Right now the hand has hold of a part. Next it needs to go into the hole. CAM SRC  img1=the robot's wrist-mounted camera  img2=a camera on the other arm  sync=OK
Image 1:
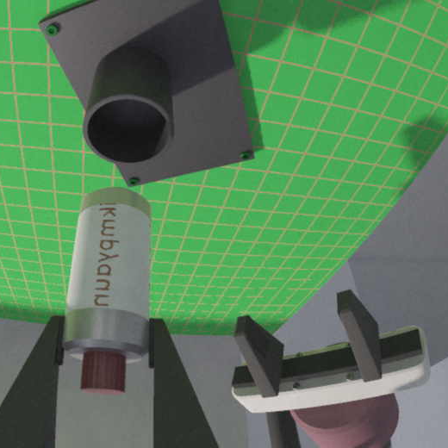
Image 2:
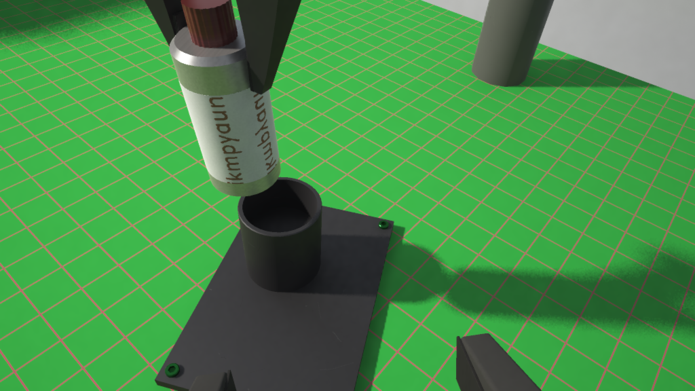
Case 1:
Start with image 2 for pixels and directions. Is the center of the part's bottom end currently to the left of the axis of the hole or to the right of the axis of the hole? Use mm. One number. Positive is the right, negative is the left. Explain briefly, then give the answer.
Leading end at [246, 174], hole at [280, 204]
Gap along the axis ≈ 27.4 mm
Pushed straight in, it lands at [252, 219]
Its miss has a component of 29.1 px to the left
Scale that way ≈ 2.21 px/mm
Offset = 29.1 / 2.21 = 13.2 mm
Answer: -13.2

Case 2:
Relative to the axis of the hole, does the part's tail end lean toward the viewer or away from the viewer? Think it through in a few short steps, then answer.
Leading end at [246, 174]
50 mm back along its center line: [221, 66]
If it were straight, that would be at [231, 61]
The difference has a component of 3.5 px toward the viewer
At about 1.49 px/mm, that's 3.5 / 1.49 = 2.3 mm
Its tail end leans asin(2.3 / 50) = 3° that way, so its leading end points away from the viewer
Answer: Toward

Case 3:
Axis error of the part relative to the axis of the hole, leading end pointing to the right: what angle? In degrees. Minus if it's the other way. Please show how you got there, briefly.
Leading end at [246, 174]
50 mm back along its center line: [221, 66]
If it were straight, that would be at [231, 61]
The difference has a component of 10.2 px to the left
At about 3.12 px/mm, that's 10.2 / 3.12 = 3.3 mm
Its tail end leans asin(3.3 / 50) = 4° that way, so its leading end points to the right
Answer: 4

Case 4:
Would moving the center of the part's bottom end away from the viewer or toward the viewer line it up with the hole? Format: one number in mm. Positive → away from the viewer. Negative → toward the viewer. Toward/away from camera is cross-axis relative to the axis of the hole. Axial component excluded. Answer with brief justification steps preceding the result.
Image 2: leading end at [246, 174], hole at [280, 204]
Image 1: leading end at [116, 205], hole at [128, 133]
Let g be the gap along the axis, d the offset away from image 2's camera, and s the offset to the right in image 2
s ≈ -13.2 mm
In image 2 it looks 13.2 mm out along the axis: 0.7 g + 0.71 d + 0.03 s = 13.2
In image 1 it looks 29.2 mm out along the axis: 0.63 g - 0.5 d - 0.59 s = 29.2
Solving: g = 27.6 mm, d = -8.1 mm
Answer: 8.1

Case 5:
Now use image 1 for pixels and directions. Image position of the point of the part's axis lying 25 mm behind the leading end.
[111, 261]

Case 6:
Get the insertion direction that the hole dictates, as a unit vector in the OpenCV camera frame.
[0.00, -0.74, 0.67]

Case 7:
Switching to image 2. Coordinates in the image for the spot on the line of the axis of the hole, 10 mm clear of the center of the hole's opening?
[279, 188]

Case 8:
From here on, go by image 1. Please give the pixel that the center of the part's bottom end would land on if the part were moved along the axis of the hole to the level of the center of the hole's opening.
[120, 158]

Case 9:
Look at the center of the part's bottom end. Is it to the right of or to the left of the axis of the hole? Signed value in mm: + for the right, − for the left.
-2.2

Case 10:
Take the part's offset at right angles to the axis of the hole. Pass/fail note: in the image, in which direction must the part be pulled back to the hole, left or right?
Right
